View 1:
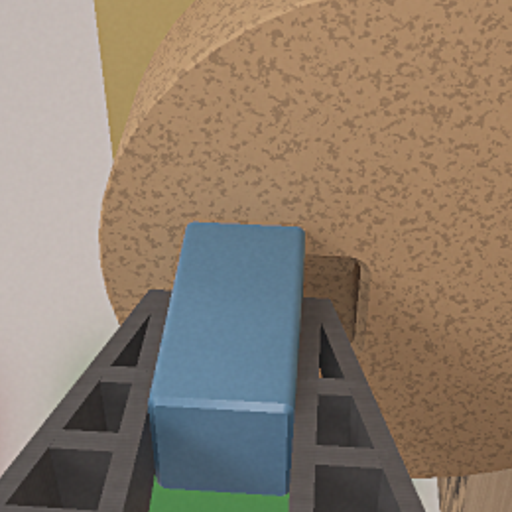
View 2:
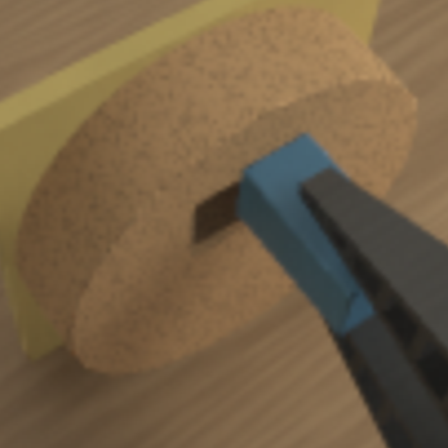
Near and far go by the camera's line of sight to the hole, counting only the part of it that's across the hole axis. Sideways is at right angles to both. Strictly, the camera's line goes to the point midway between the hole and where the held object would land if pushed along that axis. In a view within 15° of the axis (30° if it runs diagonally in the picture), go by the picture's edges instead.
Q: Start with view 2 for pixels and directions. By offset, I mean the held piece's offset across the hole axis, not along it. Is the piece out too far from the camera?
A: No
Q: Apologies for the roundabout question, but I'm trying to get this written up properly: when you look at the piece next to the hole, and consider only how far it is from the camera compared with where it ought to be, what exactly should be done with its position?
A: Move it farther from the camera
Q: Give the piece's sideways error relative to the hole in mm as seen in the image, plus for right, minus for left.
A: +12.7 mm
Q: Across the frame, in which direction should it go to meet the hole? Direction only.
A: left
